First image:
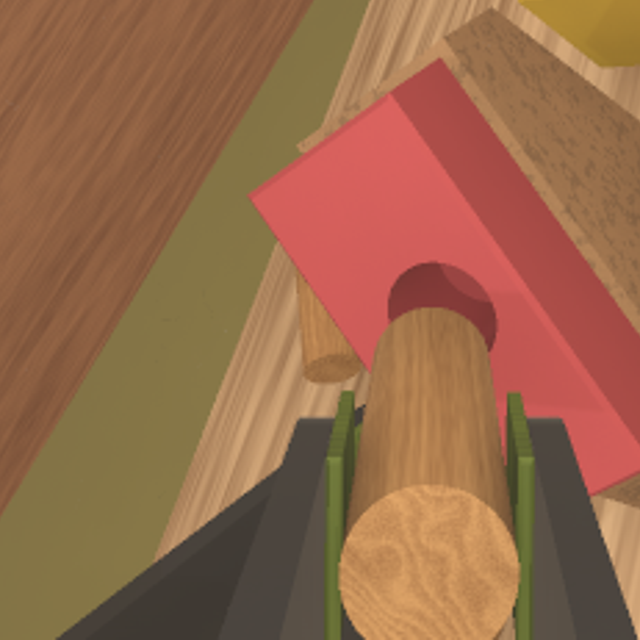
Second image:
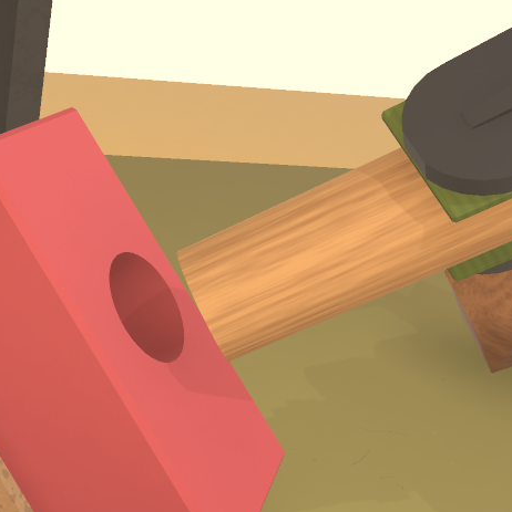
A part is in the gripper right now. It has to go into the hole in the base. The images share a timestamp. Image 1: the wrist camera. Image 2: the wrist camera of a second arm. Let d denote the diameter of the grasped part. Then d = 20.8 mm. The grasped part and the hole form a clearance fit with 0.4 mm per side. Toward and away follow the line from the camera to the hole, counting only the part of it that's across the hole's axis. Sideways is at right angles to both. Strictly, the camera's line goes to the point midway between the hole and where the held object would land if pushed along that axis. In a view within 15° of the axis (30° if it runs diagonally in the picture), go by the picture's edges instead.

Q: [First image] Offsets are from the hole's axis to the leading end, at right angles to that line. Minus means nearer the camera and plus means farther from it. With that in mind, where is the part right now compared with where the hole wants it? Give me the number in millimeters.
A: +2 mm
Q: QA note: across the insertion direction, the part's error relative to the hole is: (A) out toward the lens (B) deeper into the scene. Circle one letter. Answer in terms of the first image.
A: B
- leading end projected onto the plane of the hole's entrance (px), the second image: [157, 326]
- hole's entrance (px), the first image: [441, 317]
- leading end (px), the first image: [431, 365]
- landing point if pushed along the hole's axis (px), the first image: [449, 337]
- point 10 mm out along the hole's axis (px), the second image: [193, 284]
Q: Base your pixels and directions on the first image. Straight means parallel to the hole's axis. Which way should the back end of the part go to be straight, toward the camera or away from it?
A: Away from the camera, by 17°.
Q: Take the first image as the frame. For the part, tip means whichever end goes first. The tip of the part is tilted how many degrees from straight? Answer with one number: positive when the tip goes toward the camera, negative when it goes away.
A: -17°
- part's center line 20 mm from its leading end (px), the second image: [312, 256]
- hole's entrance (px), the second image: [147, 306]
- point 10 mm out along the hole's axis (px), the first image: [423, 344]
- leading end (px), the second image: [203, 305]
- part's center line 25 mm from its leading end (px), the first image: [430, 432]
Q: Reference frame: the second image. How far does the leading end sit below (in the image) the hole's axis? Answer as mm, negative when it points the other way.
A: 4
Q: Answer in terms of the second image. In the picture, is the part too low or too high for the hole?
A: It's too low in the picture.
